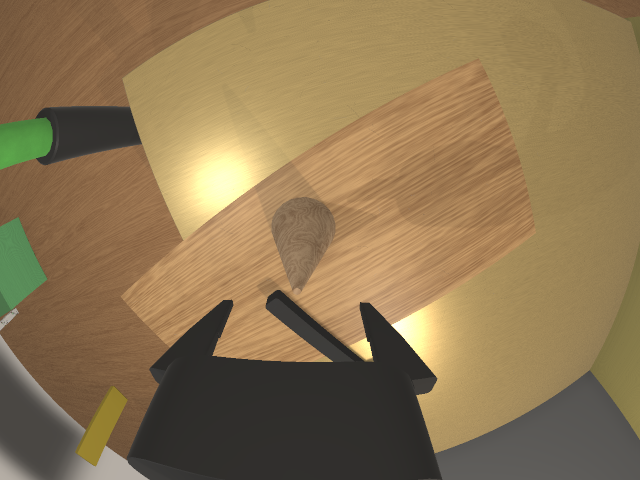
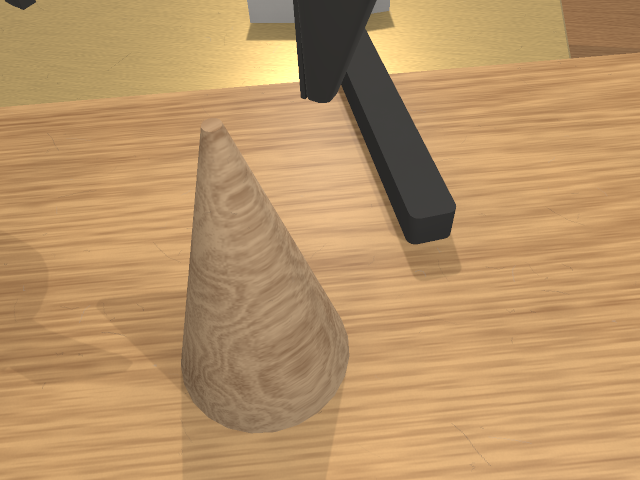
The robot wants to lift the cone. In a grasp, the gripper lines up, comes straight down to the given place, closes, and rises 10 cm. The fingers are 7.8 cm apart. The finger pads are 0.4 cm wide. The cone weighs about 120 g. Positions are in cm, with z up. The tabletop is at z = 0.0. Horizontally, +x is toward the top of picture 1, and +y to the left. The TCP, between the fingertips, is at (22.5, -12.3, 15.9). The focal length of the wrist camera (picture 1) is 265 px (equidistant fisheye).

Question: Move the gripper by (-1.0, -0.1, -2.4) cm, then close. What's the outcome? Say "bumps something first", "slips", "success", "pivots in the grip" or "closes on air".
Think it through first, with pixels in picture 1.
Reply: Open fingertips: (245, 293) and (355, 295)
Their height above the table: 13.5 cm
Way in: clear.
Between the pads: nothing. They close 0.6 cm short of it.
Answer: closes on air
